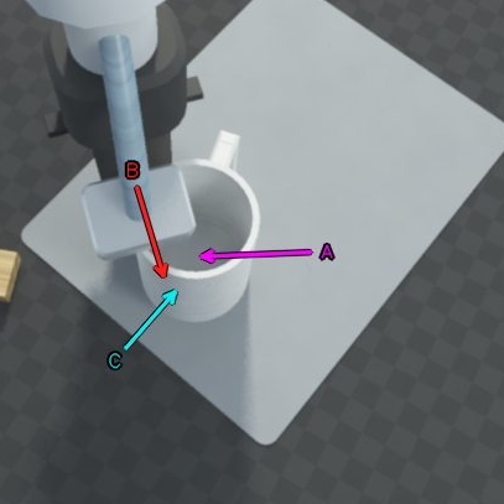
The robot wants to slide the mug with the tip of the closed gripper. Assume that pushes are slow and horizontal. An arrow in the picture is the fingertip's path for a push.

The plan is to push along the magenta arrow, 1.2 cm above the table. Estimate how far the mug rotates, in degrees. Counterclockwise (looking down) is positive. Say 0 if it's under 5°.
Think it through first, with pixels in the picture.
The push goes from [310, 252] to [202, 256].
In the picture, it goes mostly left.
The center of mass is at [198, 239]. Projected to the push's height, it's at [198, 254].
The push's line passes through the center of mass.
Pushing left, through the center of mass, slides it with almost no turn.
Answer: 0
